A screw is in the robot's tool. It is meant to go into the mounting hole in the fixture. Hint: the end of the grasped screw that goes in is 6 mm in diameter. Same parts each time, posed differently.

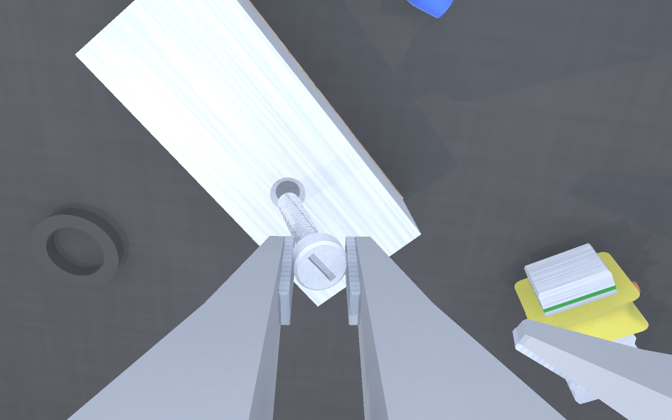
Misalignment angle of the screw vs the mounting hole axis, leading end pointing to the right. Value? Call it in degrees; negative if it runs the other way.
-11
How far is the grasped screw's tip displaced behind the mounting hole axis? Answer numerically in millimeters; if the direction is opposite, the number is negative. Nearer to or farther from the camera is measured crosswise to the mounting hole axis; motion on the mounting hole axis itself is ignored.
1.5
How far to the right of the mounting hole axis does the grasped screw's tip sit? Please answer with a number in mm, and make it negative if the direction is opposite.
0.2
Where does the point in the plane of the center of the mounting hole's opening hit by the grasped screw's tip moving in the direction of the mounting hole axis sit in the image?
(288, 199)
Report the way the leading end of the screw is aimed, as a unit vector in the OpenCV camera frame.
[-0.27, -0.39, 0.88]

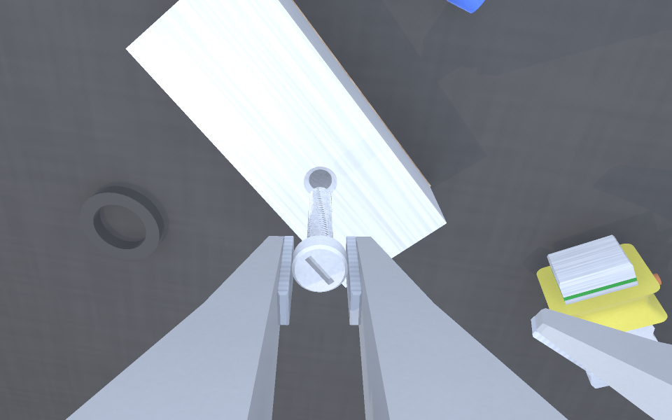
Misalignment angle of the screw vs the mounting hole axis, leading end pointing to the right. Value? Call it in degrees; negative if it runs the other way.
0
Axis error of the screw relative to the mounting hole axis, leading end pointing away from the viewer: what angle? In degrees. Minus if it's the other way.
0
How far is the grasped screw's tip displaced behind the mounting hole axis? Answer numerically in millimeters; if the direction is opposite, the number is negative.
0.0
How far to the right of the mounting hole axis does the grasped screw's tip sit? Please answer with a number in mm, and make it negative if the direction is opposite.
0.0
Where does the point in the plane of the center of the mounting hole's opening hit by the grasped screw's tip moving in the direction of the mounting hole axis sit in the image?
(320, 182)
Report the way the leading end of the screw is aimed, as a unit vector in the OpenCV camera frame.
[-0.02, -0.45, 0.89]

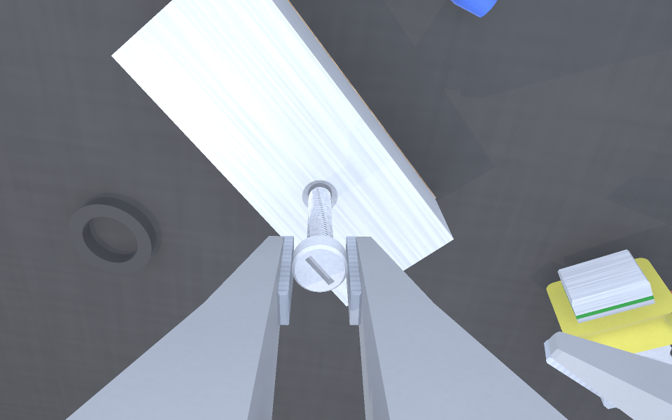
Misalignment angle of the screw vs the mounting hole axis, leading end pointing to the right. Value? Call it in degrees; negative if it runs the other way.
0
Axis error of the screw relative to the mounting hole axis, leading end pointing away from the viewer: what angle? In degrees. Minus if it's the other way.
0
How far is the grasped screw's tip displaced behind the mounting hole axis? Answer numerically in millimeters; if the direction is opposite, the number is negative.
0.0
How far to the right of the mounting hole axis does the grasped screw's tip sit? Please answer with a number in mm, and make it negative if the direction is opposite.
0.0
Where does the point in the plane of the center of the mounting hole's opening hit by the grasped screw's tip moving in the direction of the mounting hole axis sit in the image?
(320, 196)
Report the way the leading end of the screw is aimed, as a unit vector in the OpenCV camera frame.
[-0.03, -0.45, 0.89]

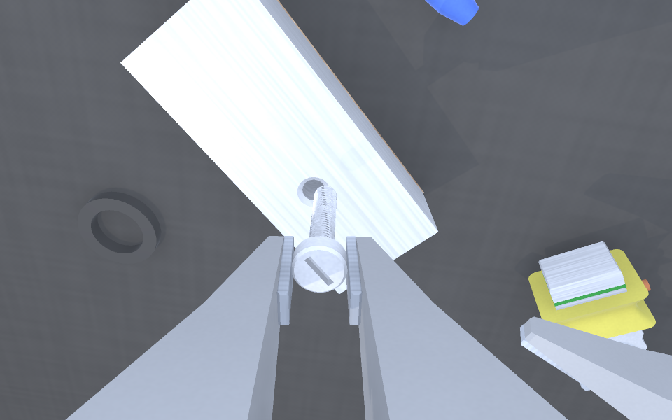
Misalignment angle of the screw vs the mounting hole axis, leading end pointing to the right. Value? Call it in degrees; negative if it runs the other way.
2
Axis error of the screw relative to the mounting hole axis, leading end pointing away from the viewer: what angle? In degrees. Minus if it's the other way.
0
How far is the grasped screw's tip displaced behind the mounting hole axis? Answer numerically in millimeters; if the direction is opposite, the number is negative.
-4.1
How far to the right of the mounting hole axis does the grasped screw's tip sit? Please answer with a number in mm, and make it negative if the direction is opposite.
3.2
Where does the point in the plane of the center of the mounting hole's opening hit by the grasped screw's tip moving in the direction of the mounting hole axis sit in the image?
(325, 179)
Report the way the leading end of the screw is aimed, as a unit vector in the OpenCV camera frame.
[0.02, -0.46, 0.89]

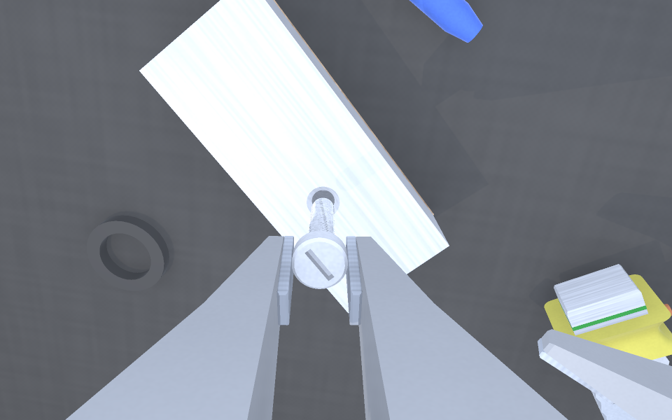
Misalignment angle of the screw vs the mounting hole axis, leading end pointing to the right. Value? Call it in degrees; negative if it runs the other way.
0
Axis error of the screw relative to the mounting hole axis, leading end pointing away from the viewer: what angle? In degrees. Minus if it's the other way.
0
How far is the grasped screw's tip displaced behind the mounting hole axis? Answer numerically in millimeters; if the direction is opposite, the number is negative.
-1.6
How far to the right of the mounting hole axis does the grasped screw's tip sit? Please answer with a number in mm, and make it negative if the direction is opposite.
0.0
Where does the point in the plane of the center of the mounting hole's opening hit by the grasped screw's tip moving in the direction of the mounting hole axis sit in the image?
(323, 197)
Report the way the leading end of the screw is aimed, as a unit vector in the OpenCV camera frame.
[0.00, -0.33, 0.94]

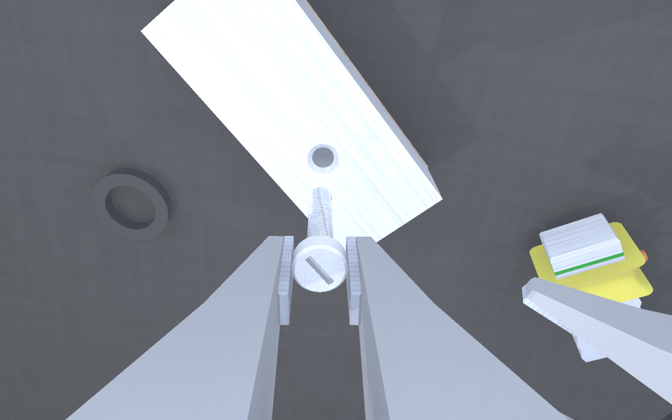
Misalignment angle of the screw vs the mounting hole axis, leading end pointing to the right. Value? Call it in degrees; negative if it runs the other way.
0
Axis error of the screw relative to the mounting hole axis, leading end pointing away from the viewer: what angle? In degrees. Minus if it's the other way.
0
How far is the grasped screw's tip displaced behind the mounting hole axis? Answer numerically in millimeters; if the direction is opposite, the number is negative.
2.7
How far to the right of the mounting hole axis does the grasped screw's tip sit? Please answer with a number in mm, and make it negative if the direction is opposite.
-0.8
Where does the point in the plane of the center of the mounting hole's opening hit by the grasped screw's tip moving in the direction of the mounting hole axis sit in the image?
(320, 167)
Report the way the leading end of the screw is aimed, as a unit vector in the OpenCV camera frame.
[-0.02, -0.45, 0.89]

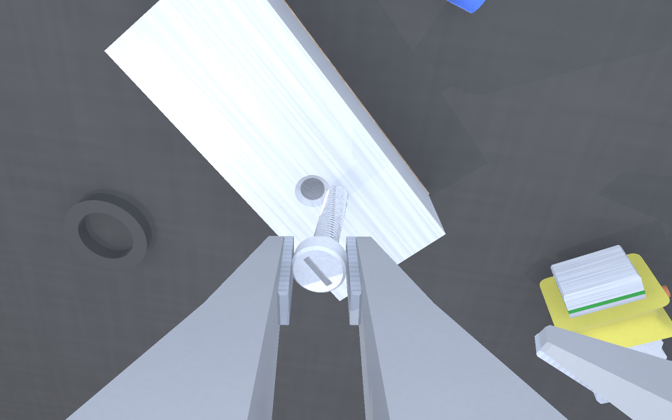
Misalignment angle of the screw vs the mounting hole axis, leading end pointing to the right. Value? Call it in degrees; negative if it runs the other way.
8
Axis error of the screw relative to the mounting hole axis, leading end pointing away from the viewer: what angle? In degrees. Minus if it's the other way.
-1
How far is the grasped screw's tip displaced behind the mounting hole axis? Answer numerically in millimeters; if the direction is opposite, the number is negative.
0.3
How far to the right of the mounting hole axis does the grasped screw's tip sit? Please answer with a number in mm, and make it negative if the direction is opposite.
6.6
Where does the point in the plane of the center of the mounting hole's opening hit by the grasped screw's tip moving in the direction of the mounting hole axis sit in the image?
(337, 191)
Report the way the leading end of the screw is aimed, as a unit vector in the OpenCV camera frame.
[0.12, -0.47, 0.88]

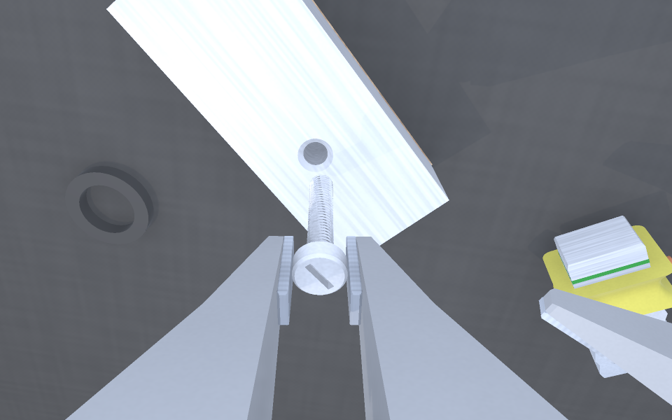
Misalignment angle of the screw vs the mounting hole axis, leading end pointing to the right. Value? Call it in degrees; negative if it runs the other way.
0
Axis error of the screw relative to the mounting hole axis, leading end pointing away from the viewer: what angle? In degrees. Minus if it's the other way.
-9
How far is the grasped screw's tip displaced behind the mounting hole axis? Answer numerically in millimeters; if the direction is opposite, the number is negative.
5.6
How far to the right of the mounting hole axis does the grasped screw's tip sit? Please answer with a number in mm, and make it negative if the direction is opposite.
1.7
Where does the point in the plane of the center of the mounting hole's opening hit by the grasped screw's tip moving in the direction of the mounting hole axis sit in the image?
(321, 175)
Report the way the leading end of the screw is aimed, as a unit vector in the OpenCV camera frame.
[-0.01, -0.58, 0.82]
